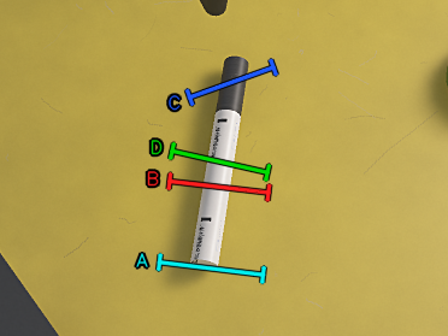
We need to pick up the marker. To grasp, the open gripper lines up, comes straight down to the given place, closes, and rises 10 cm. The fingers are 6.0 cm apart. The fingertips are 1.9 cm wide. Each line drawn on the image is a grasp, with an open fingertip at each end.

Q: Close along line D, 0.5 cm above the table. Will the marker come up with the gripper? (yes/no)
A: no
